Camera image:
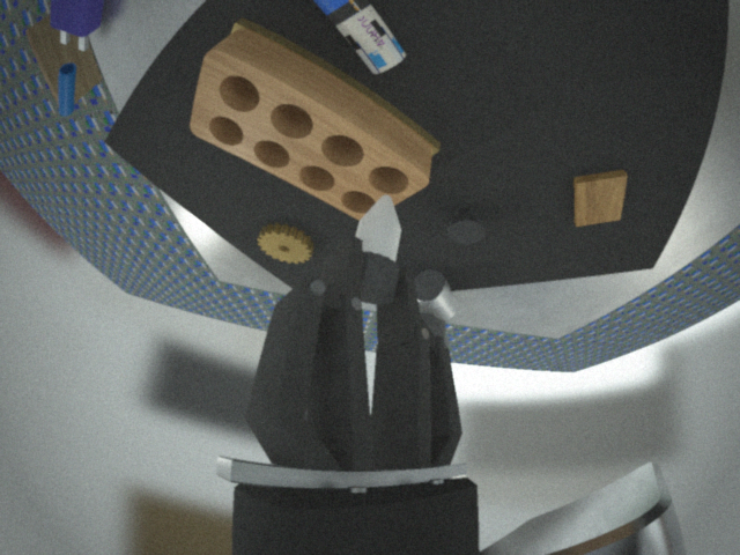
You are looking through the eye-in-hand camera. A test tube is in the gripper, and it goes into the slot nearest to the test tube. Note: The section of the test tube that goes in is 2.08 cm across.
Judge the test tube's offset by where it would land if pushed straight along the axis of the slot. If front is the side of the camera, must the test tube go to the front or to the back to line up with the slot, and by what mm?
To the back, 1.7 mm.

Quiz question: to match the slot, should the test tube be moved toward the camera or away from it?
Away from it

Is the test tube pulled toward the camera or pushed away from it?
pulled

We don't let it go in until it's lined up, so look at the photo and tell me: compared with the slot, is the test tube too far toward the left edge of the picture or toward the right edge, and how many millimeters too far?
Toward the right edge, 1.1 mm
